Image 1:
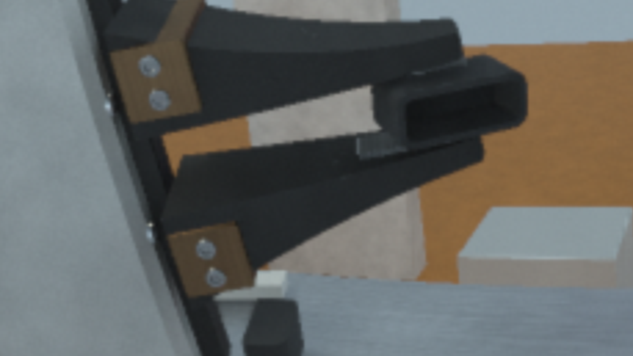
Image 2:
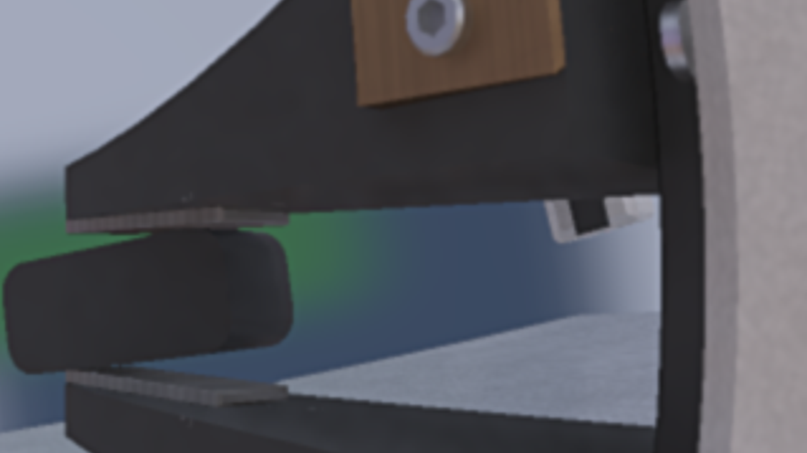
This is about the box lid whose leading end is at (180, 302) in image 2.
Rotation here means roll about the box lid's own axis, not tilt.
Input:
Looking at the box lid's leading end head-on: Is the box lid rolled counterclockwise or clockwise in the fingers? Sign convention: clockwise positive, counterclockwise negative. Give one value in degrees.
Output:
9
